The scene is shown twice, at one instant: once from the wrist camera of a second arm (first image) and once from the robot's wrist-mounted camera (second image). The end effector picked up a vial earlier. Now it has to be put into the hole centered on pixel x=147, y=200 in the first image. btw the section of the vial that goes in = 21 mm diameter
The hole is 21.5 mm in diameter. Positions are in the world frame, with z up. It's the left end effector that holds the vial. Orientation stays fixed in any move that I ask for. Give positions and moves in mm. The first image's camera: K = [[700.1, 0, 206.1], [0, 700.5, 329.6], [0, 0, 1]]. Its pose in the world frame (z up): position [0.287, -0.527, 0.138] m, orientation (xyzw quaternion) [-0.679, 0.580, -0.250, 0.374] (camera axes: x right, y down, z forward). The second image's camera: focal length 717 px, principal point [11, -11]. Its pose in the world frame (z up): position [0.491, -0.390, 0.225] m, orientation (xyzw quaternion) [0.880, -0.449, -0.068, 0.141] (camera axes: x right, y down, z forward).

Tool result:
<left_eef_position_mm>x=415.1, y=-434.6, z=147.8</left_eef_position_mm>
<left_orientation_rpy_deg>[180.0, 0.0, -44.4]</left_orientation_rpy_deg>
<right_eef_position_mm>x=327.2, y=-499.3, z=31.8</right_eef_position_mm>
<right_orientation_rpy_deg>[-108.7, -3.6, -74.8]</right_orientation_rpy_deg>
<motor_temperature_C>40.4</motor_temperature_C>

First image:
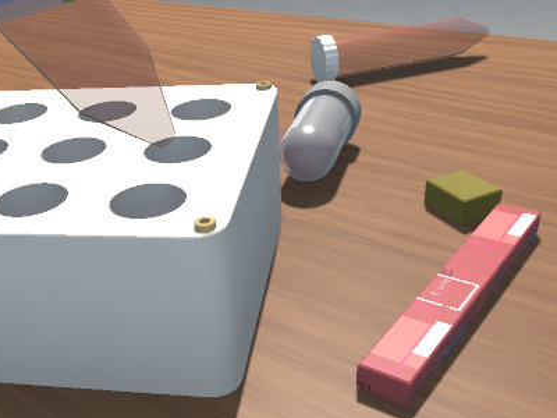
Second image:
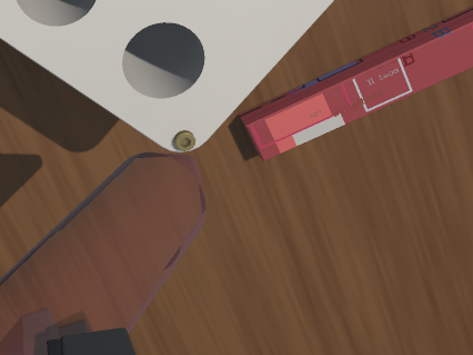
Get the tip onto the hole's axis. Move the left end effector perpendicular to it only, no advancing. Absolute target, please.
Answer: x=427.8, y=-422.8, z=147.8

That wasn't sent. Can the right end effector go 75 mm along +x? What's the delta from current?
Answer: x=75.0, y=0.0, z=0.0
